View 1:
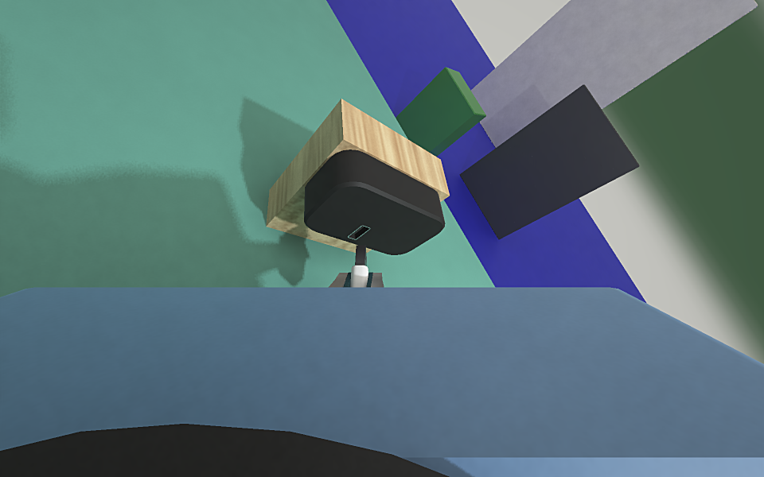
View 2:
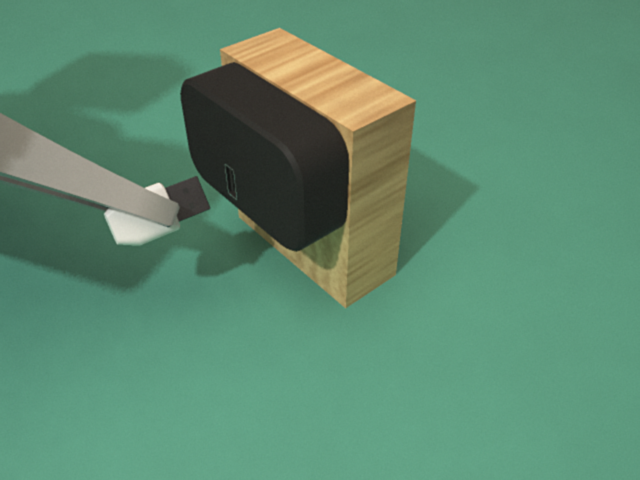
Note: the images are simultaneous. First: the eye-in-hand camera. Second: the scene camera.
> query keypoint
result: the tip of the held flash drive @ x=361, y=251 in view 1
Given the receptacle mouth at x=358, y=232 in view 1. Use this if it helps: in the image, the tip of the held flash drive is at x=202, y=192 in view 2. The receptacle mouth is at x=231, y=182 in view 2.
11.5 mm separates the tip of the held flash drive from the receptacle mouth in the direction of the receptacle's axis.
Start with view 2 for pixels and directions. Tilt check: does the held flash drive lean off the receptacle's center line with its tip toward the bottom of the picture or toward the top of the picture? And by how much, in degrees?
4° down

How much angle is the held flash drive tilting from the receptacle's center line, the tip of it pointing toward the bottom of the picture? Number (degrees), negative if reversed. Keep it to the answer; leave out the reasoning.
4

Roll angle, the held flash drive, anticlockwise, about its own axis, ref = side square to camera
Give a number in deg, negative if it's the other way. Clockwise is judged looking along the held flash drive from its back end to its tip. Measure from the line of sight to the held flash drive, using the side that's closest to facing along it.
0

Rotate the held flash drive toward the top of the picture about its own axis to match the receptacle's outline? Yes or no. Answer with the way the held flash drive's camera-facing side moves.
no

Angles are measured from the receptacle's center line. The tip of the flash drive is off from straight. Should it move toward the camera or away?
away

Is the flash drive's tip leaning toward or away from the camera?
It's leaning toward the camera.
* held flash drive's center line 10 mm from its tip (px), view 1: x=360, y=269
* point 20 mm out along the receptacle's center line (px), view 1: x=361, y=268
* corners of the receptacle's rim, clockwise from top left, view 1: x=347, y=237, x=362, y=225, x=370, y=228, x=355, y=239
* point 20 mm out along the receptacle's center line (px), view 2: x=181, y=206
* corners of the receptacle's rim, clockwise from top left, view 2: x=225, y=164, x=233, y=170, x=236, y=199, x=228, y=192
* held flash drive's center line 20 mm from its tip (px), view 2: x=146, y=214
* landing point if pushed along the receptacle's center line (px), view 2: x=230, y=179
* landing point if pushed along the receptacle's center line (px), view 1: x=360, y=231

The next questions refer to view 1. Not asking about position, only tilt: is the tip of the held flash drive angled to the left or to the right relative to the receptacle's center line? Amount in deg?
6° right

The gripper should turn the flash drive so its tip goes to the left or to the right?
So the tip goes to the left.
